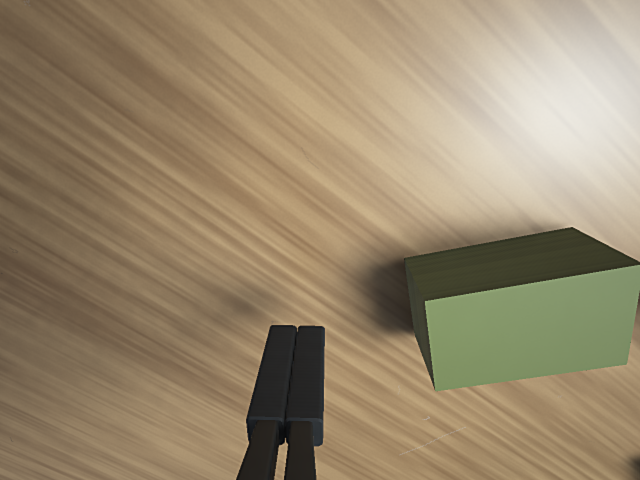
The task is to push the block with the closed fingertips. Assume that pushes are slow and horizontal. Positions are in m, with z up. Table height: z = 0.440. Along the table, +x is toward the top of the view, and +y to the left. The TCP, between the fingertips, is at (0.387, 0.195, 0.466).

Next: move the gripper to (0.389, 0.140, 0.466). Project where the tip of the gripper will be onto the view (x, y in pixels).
(445, 333)

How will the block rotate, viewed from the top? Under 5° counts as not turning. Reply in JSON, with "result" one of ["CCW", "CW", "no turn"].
{"result": "no turn"}
